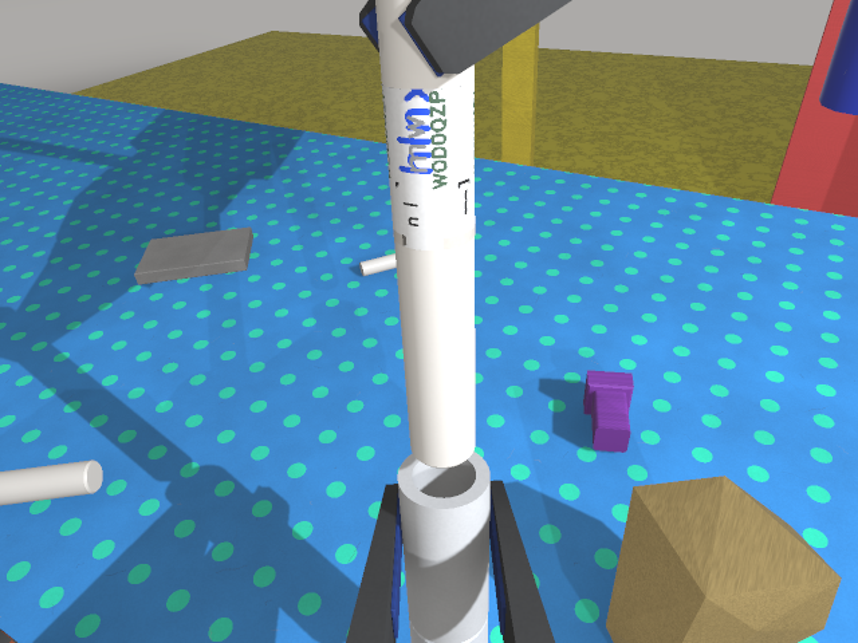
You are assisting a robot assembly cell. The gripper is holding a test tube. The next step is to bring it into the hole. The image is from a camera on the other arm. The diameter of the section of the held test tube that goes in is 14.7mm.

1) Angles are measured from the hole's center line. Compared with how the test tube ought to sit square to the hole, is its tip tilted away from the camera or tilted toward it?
Away from the camera
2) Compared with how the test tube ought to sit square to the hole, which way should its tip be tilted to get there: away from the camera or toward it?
Toward it
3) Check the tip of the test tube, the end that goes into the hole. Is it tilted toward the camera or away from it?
Away from it
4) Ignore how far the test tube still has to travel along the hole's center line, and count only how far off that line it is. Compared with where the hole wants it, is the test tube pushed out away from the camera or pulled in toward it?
Pulled in
